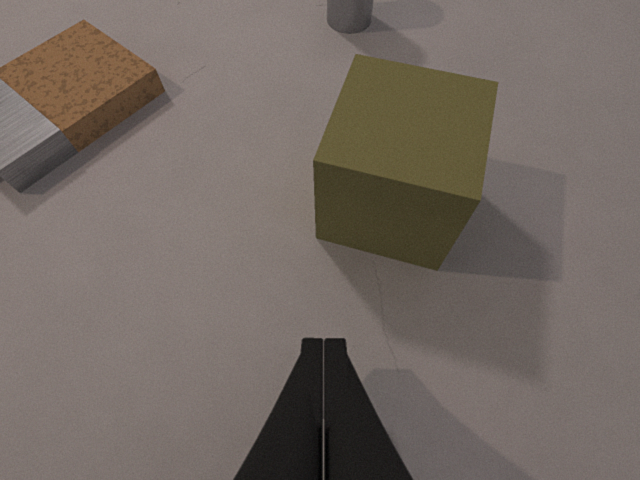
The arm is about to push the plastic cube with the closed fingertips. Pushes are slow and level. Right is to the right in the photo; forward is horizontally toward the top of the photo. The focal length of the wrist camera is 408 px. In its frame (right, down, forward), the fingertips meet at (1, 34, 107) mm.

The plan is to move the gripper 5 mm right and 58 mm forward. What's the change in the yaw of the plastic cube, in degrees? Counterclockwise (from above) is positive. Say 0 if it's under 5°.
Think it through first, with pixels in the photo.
The push goes from (323, 367) to (339, 185).
In the photo, it goes mostly up.
The center of mass is at (398, 167). Projected to the push's height, it's at (396, 175).
The push's line passes left of the center of mass.
Pushing up, left of the center of mass, turns it clockwise.
Answer: -26

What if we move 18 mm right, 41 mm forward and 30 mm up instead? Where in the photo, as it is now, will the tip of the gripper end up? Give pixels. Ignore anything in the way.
(396, 172)

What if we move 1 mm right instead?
(328, 367)

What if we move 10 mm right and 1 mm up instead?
(363, 367)
